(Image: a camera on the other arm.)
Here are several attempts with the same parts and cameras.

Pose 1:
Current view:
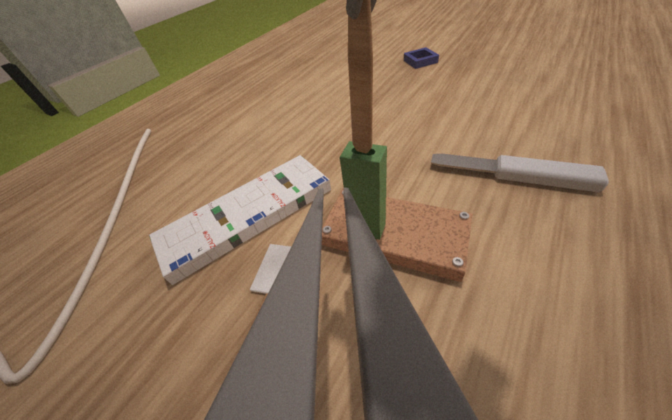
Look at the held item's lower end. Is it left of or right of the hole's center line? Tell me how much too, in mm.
0.5 mm left
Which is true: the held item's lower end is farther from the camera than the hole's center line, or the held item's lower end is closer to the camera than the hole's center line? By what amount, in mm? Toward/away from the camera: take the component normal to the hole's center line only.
2.0 mm closer
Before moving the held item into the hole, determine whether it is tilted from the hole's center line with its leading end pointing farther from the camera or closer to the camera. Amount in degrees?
1 degree farther
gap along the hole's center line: 1.6 mm

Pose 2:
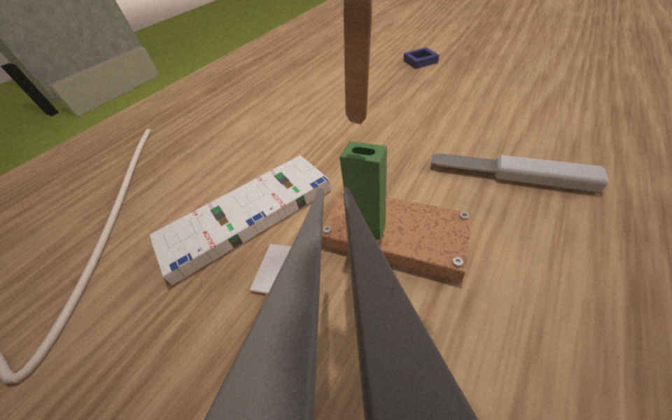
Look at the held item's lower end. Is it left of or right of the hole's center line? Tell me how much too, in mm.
3.0 mm left
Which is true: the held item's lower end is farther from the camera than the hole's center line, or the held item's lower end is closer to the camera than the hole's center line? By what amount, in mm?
1.5 mm farther
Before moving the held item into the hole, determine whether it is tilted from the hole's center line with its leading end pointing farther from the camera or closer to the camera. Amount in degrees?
6 degrees farther
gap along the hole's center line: 17.7 mm

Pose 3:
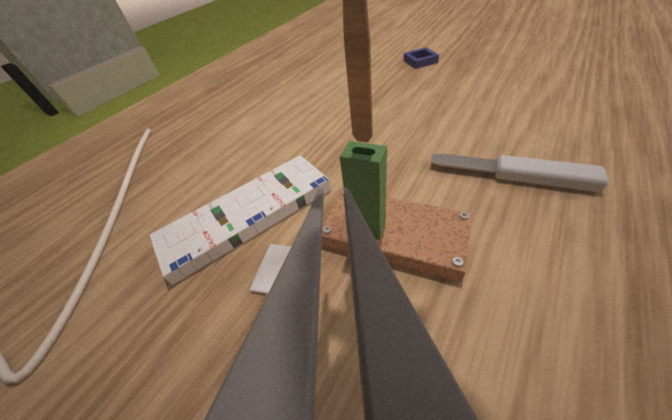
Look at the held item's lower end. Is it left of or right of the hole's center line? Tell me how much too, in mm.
0.0 mm
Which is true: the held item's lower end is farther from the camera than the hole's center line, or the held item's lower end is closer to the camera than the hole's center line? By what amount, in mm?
0.0 mm
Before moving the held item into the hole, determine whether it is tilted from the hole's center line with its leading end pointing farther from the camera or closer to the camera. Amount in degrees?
0 degrees
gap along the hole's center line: 6.8 mm

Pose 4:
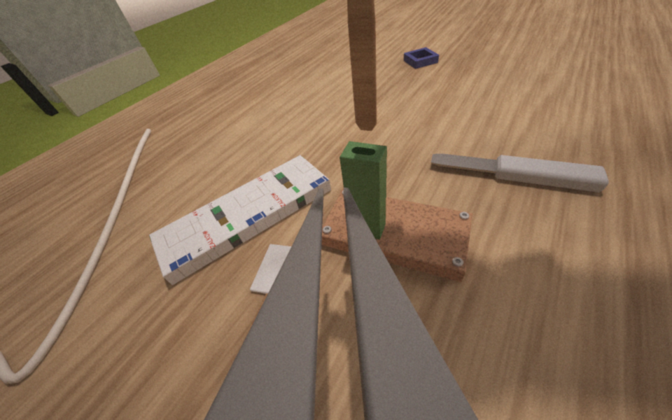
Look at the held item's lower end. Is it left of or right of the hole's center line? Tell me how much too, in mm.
2.2 mm right
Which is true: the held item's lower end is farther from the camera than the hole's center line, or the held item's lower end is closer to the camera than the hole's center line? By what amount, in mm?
0.8 mm farther
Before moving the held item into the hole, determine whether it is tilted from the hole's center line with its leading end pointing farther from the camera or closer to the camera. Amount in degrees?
0 degrees
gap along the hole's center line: 13.2 mm

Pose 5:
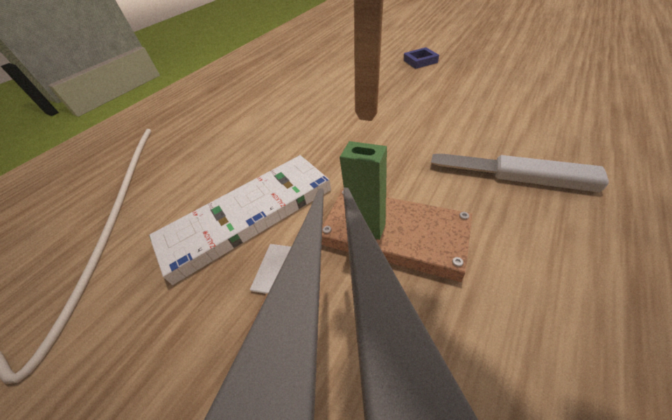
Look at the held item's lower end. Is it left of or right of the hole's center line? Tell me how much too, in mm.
2.2 mm right
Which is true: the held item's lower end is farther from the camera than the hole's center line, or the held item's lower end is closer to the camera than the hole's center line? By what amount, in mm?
1.7 mm closer
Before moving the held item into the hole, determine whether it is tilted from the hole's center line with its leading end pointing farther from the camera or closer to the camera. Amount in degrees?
2 degrees closer
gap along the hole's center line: 20.5 mm
